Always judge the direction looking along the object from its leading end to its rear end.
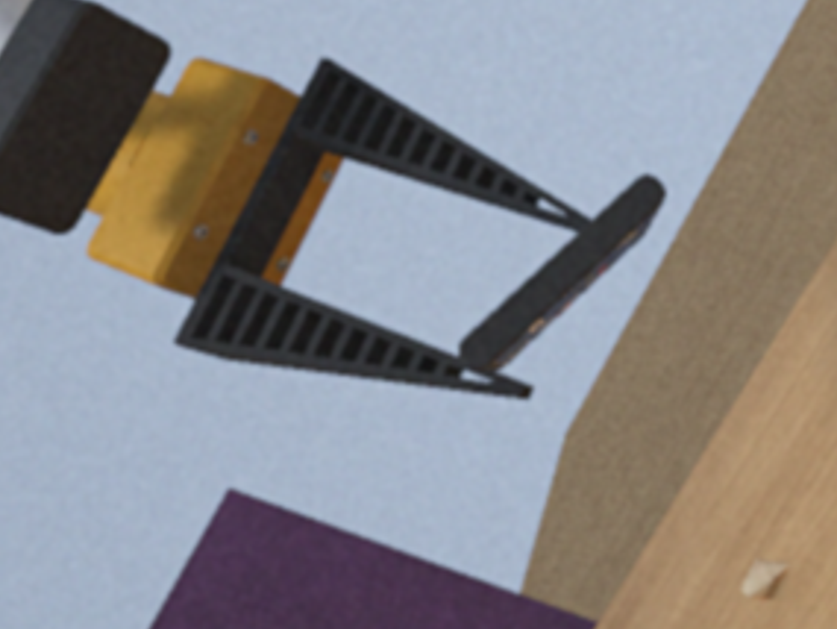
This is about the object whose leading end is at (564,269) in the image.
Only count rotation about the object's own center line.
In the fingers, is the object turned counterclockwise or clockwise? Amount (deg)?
Clockwise, 25 degrees
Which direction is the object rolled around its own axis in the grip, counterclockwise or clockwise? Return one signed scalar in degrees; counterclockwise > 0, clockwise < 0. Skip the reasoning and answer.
-25
